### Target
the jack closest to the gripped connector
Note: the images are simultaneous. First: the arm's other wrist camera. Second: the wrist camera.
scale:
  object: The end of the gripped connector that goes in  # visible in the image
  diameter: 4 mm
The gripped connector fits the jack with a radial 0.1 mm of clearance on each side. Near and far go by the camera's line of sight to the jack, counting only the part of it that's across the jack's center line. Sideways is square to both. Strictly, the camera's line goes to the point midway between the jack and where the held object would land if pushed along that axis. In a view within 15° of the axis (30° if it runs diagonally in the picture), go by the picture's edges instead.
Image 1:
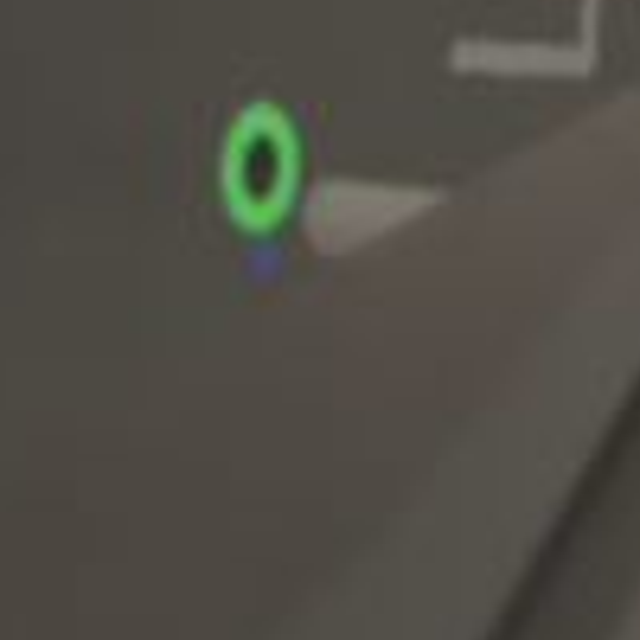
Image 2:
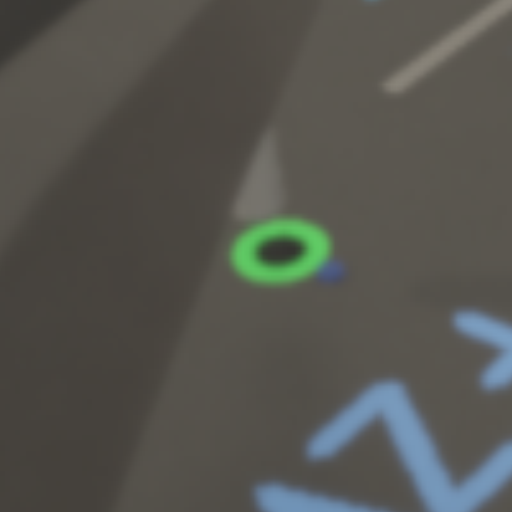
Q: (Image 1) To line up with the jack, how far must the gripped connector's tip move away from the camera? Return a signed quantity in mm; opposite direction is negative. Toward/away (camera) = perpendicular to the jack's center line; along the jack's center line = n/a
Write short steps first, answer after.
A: Image 1: tip at [318, 216], jack at [260, 167]
Image 2: tip at [258, 210], jack at [280, 251]
Let g be the gap along the axis, d the offset away from image 1's camera, and s the offset downward in image 1
s ≈ 2.3 mm
In image 1 it looks 3.5 mm out along the axis: 0.81 g + 0.58 d = 3.5
In image 2 it looks -1.0 mm across the axis (right is positive): 0.79 d + 0.61 s = -1.0
Solving: g = 6.5 mm, d = -3.0 mm
=> 3.0
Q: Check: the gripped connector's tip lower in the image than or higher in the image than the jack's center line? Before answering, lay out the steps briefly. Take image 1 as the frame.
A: Tip at [318, 216], jack at [260, 167]
Gap along the axis ≈ 6.5 mm
Pushed straight in, it lands at [226, 205]
Its miss has a component of 41.4 px down in the image
Scale that way ≈ 17.89 px/mm
Offset = 41.4 / 17.89 = 2.3 mm
=> Lower
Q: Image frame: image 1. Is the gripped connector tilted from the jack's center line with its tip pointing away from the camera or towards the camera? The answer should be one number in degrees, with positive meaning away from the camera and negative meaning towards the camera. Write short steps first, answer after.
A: Tip at [318, 216]
10 mm back along its center line: [467, 233]
If it were straight, that would be at [467, 233]
The difference has a component of 0.0 px away from the camera
At about 9.43 px/mm, that's 0.0 / 9.43 = 0.0 mm
Its back end leans asin(0.0 / 10) = 0° that way
=> 0
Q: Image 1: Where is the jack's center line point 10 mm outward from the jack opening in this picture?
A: [402, 183]
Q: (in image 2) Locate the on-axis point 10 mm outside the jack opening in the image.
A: [259, 138]
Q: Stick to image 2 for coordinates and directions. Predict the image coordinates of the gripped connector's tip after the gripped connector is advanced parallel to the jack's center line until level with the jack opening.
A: [272, 283]
